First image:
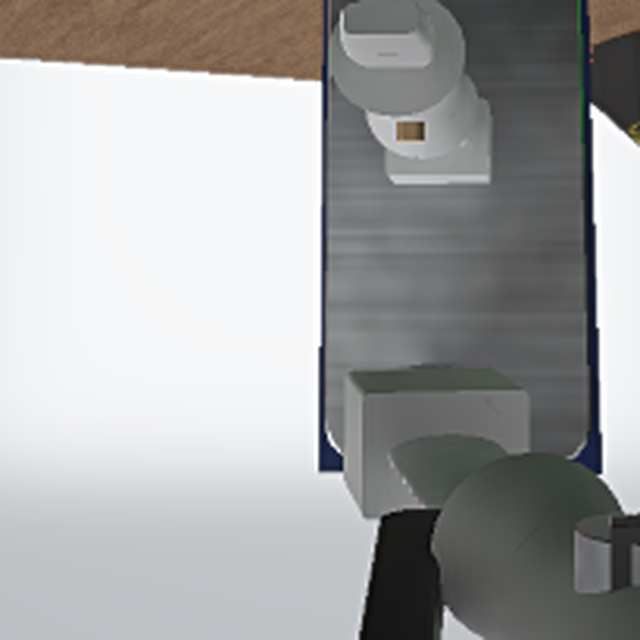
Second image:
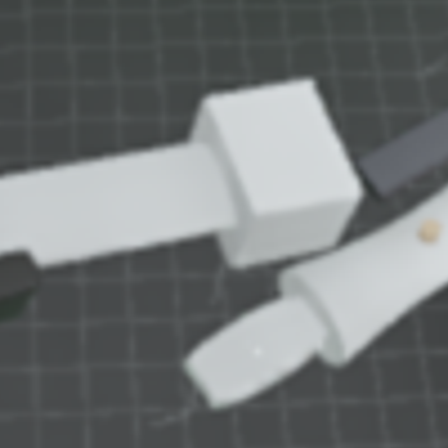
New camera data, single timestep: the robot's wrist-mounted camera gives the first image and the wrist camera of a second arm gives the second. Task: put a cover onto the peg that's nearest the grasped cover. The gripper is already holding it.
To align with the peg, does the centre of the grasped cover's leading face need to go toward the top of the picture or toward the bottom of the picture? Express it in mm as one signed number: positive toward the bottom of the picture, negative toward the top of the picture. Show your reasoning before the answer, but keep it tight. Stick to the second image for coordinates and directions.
Leading end at [322, 164], peg at [366, 181]
Gap along the axis ≈ 4.0 mm
Pushed straight on, it lands at [357, 144]
Its miss has a component of 36.9 px toward the top of the picture
Scale that way ≈ 10.76 px/mm
Offset = 36.9 / 10.76 = 3.4 mm
So: 3.4
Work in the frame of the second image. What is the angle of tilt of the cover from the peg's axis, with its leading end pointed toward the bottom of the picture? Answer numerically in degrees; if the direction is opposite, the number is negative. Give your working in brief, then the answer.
Leading end at [322, 164]
20 mm back along its center line: [116, 203]
If it were straight, that would be at [138, 267]
The difference has a component of 66.5 px toward the top of the picture
At about 11.45 px/mm, that's 66.5 / 11.45 = 5.8 mm
Its rear end leans asin(5.8 / 20) = 17° that way, so its leading end points toward the bottom of the picture
So: 17
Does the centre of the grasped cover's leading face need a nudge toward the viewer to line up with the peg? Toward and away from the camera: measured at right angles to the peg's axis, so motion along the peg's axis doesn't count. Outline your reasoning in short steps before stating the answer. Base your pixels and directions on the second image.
Leading end at [322, 164], peg at [366, 181]
Gap along the axis ≈ 4.0 mm
Pushed straight on, it lands at [357, 144]
Its miss has a component of 11.5 px toward the viewer
Scale that way ≈ 4.61 px/mm
Offset = 11.5 / 4.61 = 2.5 mm
So: No
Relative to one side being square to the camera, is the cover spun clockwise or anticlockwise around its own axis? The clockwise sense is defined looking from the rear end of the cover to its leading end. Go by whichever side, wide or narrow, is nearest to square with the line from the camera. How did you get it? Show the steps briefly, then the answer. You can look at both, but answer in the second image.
Across its leading end, its midline runs from [296, 108] to [348, 222]
Square to the camera, that would run from [309, 94] to [335, 233]
So it's rolled about 31° anticlockwise
So: Anticlockwise
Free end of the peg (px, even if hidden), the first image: [398, 380]
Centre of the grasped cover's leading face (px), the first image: [421, 426]
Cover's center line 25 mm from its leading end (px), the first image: [490, 503]
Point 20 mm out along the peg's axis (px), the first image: [374, 385]
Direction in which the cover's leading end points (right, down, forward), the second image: [0.93, -0.19, 0.30]
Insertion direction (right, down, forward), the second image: [0.84, -0.47, 0.27]
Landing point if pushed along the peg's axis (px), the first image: [425, 424]
